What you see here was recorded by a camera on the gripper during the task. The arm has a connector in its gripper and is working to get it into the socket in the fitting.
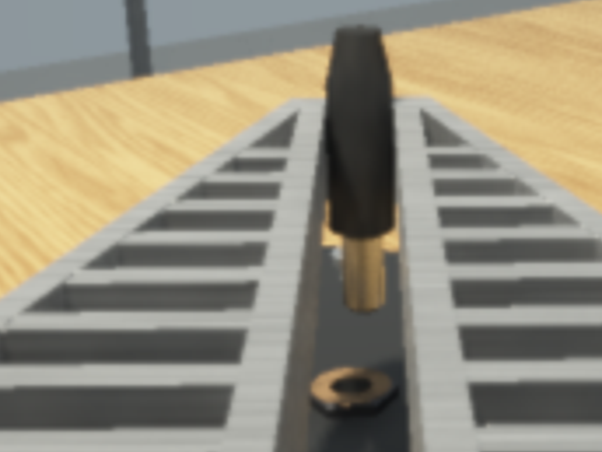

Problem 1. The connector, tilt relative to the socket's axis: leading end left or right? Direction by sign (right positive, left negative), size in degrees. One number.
-3

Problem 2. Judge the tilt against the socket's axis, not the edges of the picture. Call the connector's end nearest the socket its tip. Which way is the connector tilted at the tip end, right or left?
Left

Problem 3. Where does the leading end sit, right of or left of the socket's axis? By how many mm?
2 mm right

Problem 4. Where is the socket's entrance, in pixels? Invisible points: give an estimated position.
[351, 385]

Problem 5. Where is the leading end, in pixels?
[363, 307]

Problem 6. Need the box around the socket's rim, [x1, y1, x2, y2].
[329, 375, 372, 395]

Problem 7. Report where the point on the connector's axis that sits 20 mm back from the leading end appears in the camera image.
[360, 159]

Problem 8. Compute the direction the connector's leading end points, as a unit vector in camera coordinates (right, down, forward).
[0.02, 0.98, 0.18]

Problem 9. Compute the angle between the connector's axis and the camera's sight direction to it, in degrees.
67

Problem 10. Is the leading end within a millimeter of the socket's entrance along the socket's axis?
No

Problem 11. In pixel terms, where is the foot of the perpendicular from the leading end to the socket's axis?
[345, 310]

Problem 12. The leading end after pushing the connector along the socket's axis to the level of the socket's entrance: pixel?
[369, 382]
